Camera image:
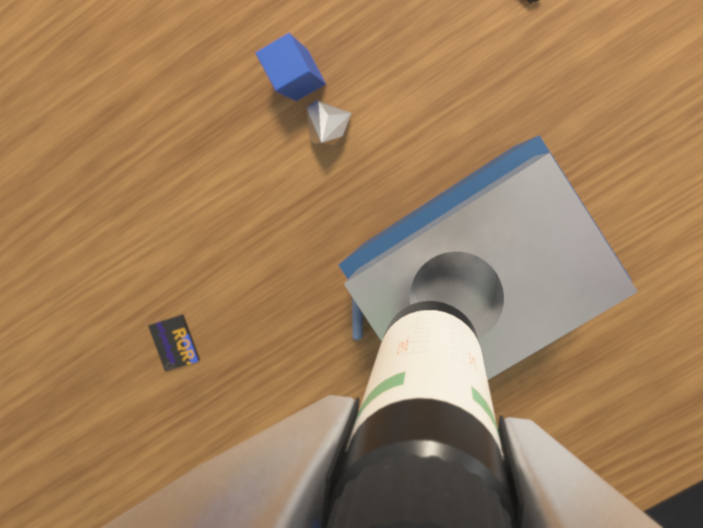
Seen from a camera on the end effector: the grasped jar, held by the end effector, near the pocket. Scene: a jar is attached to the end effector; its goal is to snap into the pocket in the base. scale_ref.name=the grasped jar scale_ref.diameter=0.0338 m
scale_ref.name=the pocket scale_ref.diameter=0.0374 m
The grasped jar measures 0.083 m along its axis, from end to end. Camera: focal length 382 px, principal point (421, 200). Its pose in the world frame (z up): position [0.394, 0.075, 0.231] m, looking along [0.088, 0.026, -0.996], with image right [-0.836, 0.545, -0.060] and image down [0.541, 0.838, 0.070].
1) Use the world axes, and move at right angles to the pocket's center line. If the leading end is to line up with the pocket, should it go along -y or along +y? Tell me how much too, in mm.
5 mm -y
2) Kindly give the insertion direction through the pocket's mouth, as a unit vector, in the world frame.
[0.00, 0.00, -1.00]
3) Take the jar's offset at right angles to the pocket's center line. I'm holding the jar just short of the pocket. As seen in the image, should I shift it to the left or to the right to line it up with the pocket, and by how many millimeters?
To the right, 10 mm
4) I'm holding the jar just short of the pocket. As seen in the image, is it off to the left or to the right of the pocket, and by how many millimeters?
To the left, 10 mm
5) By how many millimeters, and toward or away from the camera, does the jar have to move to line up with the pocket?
12 mm toward the camera.
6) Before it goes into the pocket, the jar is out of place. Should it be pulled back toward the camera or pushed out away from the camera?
Pulled back
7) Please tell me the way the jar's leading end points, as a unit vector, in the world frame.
[-0.01, -0.03, -1.00]
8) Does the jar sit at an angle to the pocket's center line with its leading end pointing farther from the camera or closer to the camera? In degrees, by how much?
2.0° closer
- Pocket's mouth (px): (456, 298)
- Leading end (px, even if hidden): (431, 344)
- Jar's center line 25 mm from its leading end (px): (428, 385)
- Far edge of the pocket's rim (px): (456, 343)
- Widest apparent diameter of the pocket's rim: 95 px
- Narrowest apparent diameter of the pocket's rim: 91 px
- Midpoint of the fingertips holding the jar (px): (426, 436)
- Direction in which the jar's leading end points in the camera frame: [0.05, -0.10, 0.99]
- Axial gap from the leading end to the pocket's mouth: 17 mm
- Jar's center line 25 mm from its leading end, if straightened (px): (428, 382)
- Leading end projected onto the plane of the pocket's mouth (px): (432, 325)
